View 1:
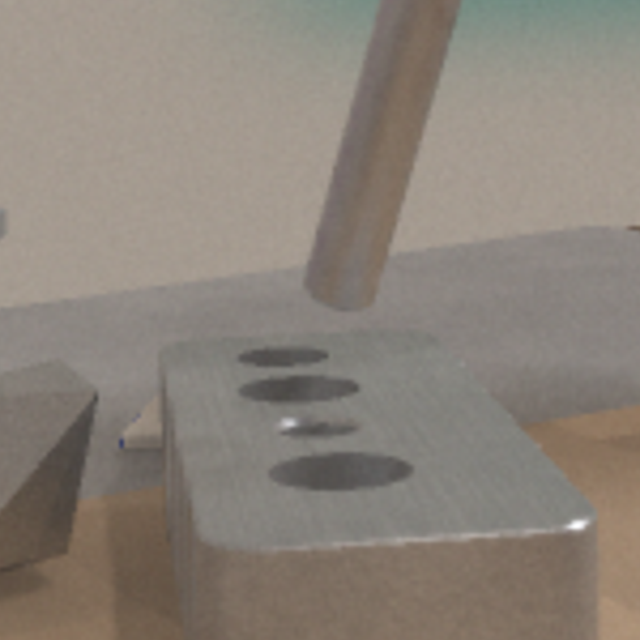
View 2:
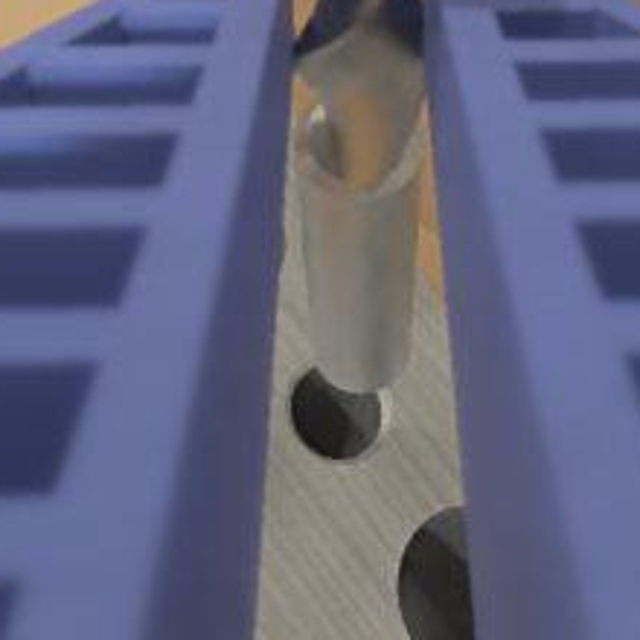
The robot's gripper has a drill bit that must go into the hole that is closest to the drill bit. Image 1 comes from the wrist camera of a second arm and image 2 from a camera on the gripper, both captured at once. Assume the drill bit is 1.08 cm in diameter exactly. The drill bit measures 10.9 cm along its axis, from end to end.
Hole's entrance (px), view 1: [317, 426]
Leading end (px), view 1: [336, 298]
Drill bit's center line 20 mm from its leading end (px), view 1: [372, 170]
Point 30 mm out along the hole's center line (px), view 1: [312, 224]
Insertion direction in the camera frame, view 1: [0.02, 0.98, 0.18]
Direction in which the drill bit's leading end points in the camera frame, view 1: [-0.27, 0.90, 0.35]
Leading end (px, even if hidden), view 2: [361, 347]
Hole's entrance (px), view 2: [339, 408]
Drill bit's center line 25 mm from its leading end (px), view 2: [360, 254]
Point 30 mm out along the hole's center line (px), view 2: [433, 322]
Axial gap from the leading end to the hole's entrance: 19.5 mm
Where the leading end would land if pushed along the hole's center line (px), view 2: [306, 401]
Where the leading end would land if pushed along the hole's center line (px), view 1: [340, 430]

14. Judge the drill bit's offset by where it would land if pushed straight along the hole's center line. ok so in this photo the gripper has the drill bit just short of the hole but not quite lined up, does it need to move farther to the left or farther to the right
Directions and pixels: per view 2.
farther to the right

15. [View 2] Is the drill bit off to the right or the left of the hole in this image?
The left
